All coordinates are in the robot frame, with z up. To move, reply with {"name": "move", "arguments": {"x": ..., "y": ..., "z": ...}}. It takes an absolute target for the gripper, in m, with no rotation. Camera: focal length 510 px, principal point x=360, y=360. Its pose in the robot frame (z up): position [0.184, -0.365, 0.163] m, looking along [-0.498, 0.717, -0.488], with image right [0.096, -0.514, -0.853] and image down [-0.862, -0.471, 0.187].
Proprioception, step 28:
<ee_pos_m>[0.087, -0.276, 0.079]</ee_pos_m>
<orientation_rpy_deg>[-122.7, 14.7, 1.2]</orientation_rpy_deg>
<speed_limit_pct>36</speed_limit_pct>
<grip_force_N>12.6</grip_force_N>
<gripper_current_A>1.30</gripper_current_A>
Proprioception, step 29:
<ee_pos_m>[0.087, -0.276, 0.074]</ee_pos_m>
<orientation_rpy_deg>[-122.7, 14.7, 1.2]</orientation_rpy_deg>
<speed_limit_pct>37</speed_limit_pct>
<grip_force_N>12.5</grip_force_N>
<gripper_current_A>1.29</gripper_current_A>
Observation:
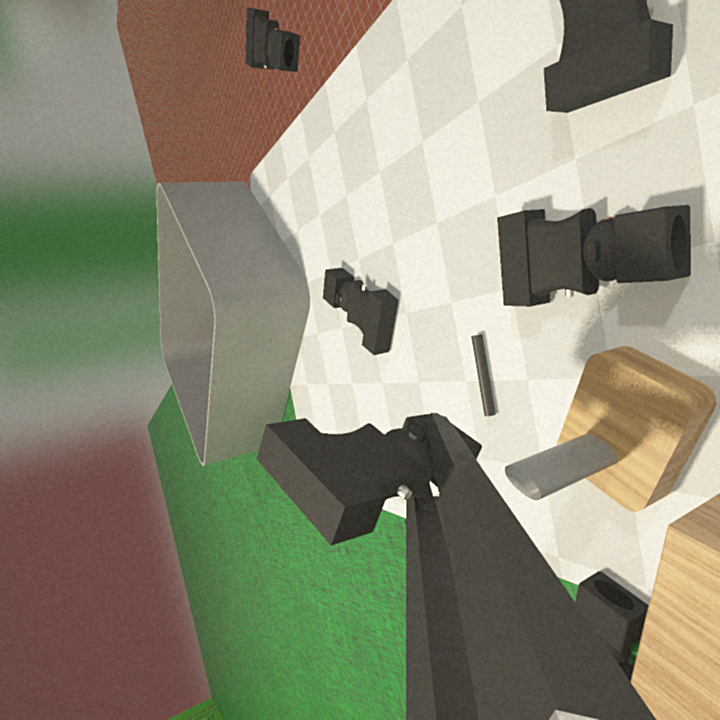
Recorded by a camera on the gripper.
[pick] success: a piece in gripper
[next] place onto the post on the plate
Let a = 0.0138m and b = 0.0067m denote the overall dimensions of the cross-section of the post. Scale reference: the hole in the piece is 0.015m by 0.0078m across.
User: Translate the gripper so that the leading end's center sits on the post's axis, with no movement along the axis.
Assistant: {"name": "move", "arguments": {"x": 0.089, "y": -0.299, "z": 0.074}}
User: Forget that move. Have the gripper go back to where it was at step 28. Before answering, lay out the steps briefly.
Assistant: Now at [0.087, -0.276, 0.074]
Move by [0.000, 0.000, 0.005]
x: 0.087 + 0.000 = 0.087
y: -0.276 + 0.000 = -0.276
z: 0.074 + 0.005 = 0.079
Answer: {"name": "move", "arguments": {"x": 0.087, "y": -0.276, "z": 0.079}}
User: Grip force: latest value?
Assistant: 12.5 N
